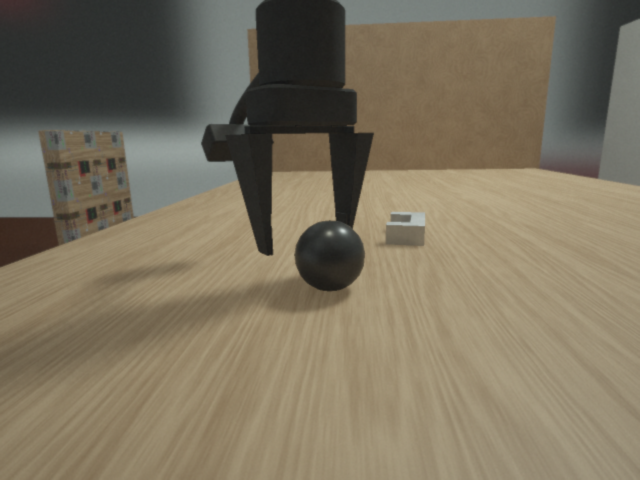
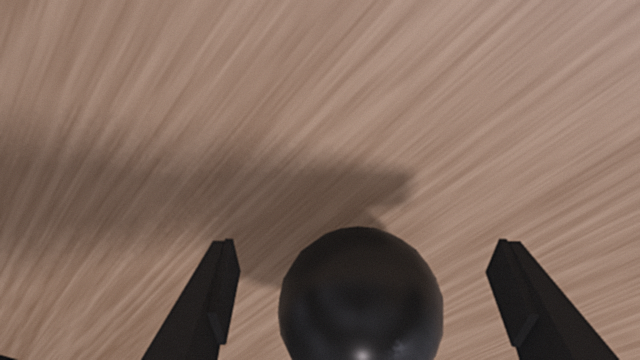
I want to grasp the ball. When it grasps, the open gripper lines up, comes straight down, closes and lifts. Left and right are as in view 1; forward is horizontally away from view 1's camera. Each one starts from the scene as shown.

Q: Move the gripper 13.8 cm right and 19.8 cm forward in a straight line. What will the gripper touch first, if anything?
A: Nothing

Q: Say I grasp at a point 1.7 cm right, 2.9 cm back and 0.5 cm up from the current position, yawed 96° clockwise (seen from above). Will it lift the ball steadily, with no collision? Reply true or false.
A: true

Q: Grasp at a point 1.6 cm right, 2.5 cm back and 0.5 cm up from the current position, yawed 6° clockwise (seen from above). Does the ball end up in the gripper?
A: Yes.

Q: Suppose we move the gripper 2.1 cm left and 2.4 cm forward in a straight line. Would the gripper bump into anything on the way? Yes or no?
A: No

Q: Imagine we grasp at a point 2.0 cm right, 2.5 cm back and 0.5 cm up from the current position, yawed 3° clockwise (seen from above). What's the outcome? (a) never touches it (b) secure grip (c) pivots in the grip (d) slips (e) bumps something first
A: b

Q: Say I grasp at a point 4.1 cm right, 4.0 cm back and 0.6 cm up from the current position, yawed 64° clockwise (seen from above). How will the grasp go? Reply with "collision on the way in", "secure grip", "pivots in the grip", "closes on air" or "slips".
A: collision on the way in
